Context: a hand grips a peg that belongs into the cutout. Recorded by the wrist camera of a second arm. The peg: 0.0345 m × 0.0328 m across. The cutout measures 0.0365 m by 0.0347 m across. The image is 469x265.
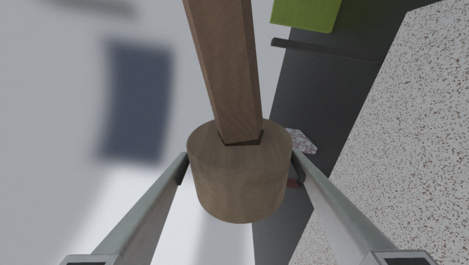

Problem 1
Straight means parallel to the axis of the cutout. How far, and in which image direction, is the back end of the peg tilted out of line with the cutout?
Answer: 8° to the left

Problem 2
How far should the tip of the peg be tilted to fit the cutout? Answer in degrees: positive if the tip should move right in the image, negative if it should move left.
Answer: -8°

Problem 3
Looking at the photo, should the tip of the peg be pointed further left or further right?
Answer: It should be pointed further left.

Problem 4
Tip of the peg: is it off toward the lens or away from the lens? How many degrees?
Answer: Away from the lens, 2°

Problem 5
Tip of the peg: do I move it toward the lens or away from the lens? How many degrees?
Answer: Toward the lens, 2°

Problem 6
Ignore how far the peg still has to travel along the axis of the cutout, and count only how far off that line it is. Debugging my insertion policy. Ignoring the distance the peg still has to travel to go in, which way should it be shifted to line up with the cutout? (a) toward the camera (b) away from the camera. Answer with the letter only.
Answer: b

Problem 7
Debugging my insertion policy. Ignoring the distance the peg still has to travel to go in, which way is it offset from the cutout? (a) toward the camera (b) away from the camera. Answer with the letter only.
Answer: a

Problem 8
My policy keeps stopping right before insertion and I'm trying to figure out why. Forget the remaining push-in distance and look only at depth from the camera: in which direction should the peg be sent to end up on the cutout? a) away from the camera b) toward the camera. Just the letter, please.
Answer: a
